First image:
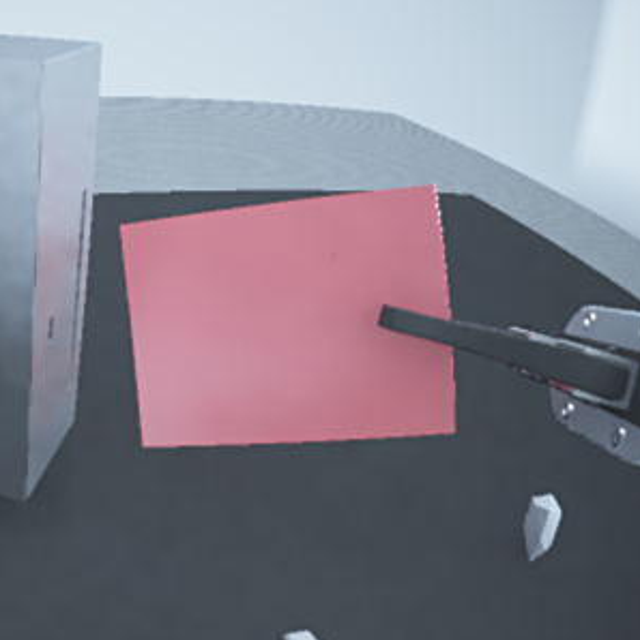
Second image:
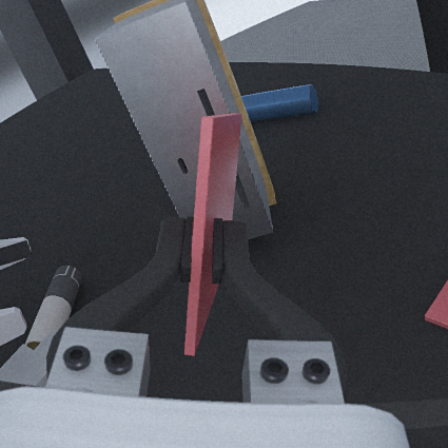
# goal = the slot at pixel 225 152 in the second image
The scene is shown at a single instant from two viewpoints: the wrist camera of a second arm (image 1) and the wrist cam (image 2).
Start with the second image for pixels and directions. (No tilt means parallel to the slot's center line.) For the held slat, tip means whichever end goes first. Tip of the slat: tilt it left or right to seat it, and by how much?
Left by 6°

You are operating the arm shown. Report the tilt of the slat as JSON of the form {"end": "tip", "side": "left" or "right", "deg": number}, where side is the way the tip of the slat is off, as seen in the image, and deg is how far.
{"end": "tip", "side": "right", "deg": 6}

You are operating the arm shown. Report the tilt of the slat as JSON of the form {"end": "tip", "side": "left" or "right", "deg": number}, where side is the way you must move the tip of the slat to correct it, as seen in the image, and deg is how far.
{"end": "tip", "side": "left", "deg": 6}

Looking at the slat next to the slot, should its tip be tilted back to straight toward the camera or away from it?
Its tip should be tilted back toward the camera.

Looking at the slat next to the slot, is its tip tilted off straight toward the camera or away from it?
Its tip is tilted off away from the camera.

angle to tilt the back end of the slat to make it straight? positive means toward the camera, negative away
-19°

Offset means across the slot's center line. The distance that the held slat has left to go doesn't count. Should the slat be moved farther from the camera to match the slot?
No

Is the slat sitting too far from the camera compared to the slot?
Yes

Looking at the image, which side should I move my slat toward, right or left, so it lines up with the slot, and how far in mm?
Left, 2 mm

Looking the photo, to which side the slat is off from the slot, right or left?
Right

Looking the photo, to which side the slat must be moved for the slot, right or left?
Left

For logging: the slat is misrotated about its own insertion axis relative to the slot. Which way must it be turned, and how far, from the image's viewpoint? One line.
counterclockwise 23 degrees

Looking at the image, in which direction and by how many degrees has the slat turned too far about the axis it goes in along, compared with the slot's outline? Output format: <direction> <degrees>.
clockwise 23
